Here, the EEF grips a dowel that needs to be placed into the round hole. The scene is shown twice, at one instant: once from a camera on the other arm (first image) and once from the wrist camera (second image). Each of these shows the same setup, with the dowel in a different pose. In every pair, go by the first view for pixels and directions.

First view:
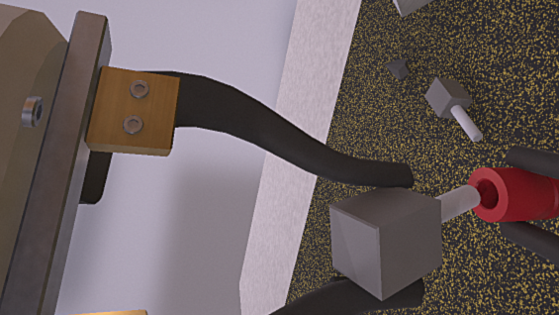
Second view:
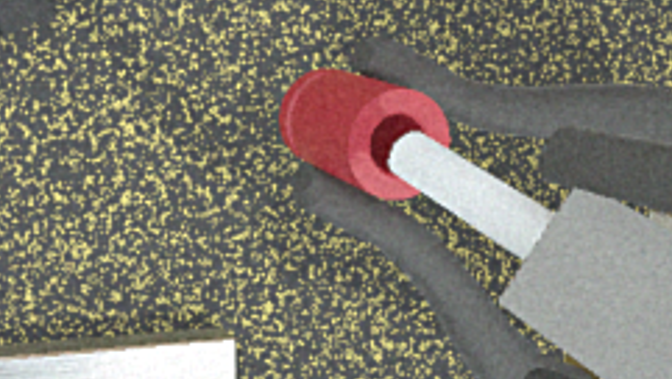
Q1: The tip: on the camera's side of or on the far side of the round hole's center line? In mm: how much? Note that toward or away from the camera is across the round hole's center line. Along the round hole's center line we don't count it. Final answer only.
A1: 1.8 mm to the far side
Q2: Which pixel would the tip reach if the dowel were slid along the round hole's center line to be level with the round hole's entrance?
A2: [481, 195]
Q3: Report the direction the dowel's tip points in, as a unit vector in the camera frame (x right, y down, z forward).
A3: [0.82, -0.11, 0.56]

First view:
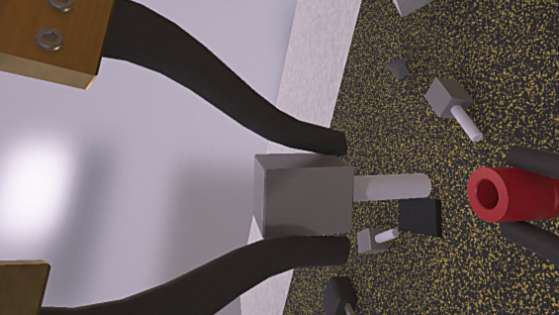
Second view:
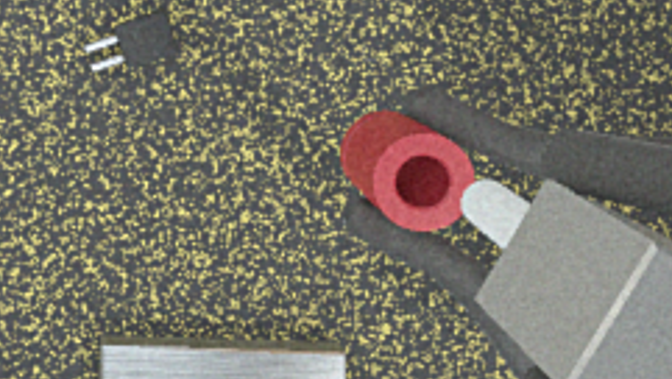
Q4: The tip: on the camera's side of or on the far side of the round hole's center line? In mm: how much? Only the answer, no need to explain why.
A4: 0.8 mm to the camera's side
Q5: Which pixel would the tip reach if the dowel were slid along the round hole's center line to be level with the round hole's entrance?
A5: [486, 184]
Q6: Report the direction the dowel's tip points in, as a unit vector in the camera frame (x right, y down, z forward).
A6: [0.96, 0.03, 0.28]

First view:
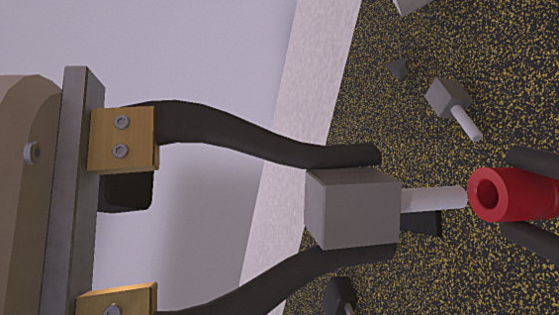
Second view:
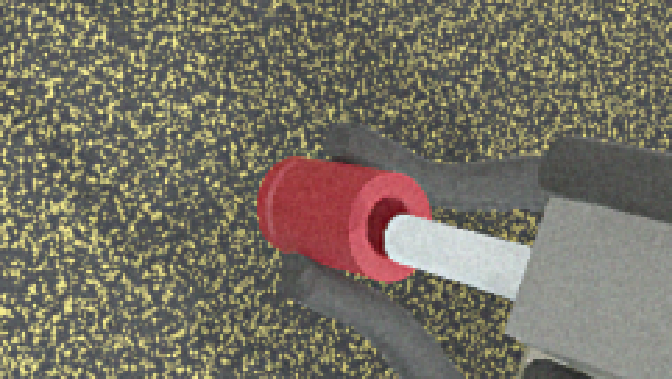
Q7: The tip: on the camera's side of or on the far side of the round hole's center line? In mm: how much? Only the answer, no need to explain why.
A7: 4.3 mm to the far side
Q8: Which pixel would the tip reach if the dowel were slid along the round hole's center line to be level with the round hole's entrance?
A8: [476, 196]
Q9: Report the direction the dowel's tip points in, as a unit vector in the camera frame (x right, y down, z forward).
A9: [0.96, 0.02, 0.28]
